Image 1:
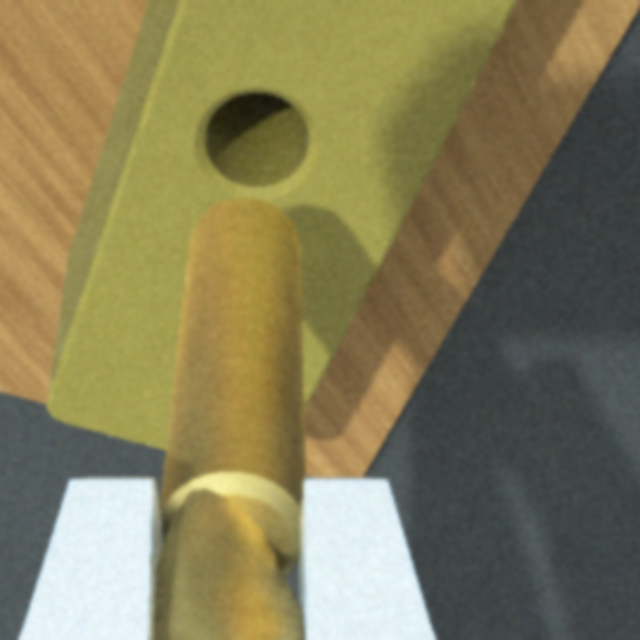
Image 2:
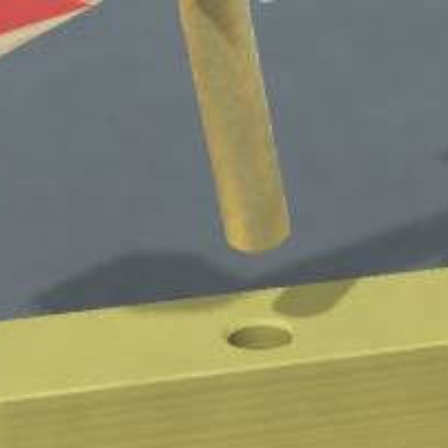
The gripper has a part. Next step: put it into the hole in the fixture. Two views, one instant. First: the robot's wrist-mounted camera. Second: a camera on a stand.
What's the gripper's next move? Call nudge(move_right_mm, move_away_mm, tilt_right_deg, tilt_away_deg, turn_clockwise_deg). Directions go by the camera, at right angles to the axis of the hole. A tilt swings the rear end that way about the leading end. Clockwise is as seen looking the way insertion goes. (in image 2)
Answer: nudge(-0.6, 0.8, 8, 6, 0)
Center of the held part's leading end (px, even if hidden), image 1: (245, 246)
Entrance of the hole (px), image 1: (256, 146)
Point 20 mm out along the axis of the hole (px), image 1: (256, 274)
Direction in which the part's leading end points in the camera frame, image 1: [0.01, -0.65, 0.76]
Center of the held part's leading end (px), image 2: (260, 239)
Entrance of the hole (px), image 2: (260, 333)
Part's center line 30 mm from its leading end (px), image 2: (224, 58)
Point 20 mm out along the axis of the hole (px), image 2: (255, 212)
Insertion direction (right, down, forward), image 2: [-0.02, 0.87, 0.49]
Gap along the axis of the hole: 16 mm
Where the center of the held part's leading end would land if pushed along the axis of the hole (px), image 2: (263, 335)
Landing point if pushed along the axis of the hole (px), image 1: (246, 146)

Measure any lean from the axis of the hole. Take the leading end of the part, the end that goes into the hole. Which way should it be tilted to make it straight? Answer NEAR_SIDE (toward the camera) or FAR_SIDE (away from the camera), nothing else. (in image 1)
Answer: NEAR_SIDE

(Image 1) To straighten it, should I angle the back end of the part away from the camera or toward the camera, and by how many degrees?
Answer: Away from the camera, 10 degrees

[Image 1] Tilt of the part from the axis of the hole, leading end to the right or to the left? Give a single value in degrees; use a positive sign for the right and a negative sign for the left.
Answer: 1
